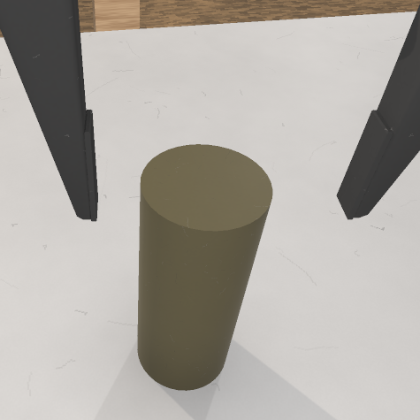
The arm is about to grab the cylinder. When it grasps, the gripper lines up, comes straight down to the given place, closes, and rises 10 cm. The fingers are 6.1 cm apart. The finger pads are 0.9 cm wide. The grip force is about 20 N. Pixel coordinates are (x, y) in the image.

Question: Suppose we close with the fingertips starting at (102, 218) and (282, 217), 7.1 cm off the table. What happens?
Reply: It's held firmly, and lifts cleanly.
